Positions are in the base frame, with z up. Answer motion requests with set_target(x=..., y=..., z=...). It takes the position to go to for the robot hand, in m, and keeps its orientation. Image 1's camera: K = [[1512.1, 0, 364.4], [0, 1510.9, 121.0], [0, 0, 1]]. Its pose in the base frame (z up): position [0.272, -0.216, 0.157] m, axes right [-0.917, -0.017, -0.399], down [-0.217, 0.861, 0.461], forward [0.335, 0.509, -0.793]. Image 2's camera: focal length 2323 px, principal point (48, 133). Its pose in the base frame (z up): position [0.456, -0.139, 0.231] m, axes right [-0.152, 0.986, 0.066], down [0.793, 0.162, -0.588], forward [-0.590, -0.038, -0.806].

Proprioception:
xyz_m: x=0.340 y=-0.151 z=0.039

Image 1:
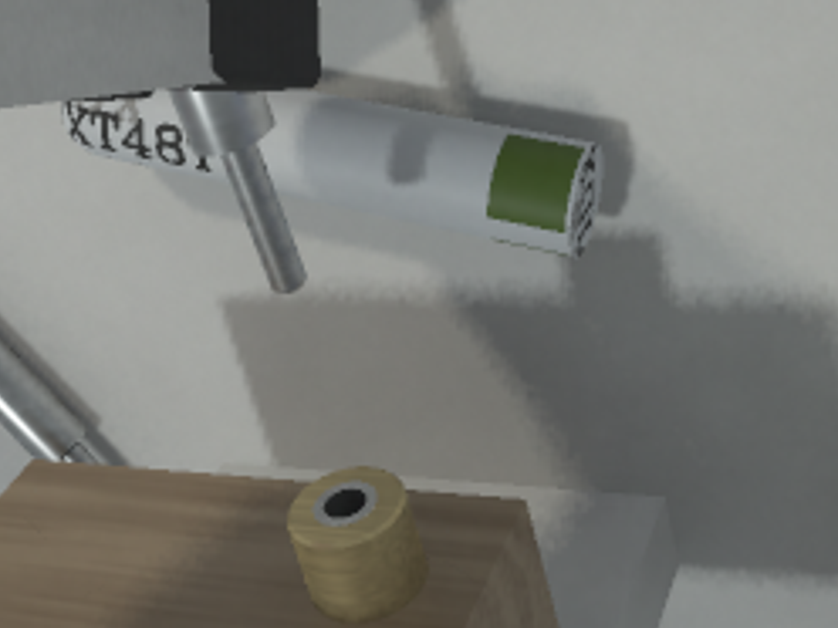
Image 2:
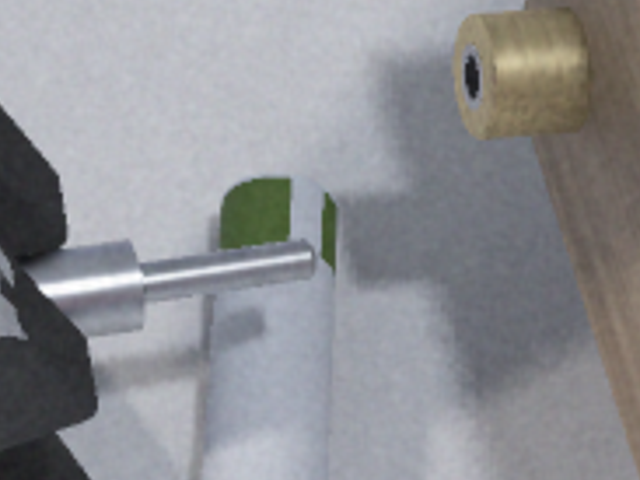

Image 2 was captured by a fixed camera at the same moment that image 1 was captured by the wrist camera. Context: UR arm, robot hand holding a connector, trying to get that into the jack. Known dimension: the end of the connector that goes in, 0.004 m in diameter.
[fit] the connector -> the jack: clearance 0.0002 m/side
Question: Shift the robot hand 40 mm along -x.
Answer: set_target(x=0.300, y=-0.151, z=0.039)
